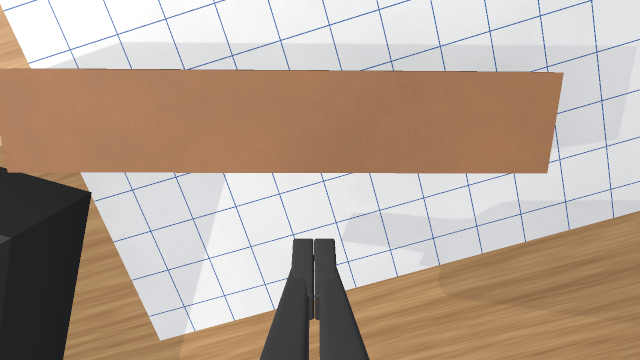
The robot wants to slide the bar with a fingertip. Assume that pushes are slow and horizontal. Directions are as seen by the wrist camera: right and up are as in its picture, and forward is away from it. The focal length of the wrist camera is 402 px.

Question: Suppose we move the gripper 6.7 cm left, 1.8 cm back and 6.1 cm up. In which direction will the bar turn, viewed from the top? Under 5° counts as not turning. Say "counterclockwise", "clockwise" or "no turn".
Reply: clockwise

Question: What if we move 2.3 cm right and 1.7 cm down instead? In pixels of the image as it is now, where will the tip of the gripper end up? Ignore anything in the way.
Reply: [369, 290]

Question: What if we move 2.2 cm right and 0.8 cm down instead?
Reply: [365, 268]

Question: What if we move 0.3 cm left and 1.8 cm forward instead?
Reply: [307, 243]

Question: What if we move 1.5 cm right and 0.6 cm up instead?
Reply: [349, 236]

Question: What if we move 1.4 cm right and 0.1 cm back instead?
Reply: [347, 250]

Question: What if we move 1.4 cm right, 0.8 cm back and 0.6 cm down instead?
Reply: [347, 269]
